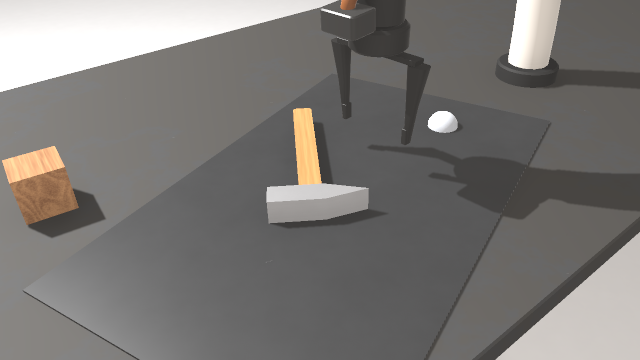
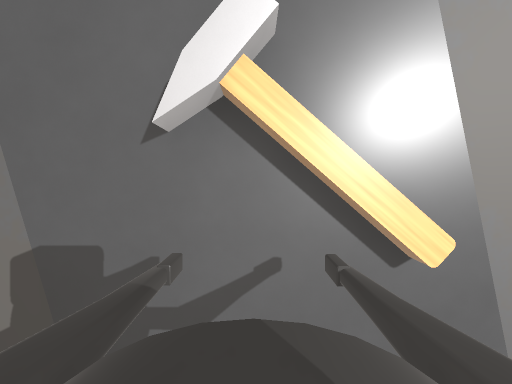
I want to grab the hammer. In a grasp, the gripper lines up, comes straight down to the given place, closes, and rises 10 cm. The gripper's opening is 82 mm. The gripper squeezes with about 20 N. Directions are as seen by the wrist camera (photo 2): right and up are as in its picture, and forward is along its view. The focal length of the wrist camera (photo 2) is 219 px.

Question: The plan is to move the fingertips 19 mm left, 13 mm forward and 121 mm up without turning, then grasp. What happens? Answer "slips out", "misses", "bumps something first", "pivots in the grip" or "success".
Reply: success
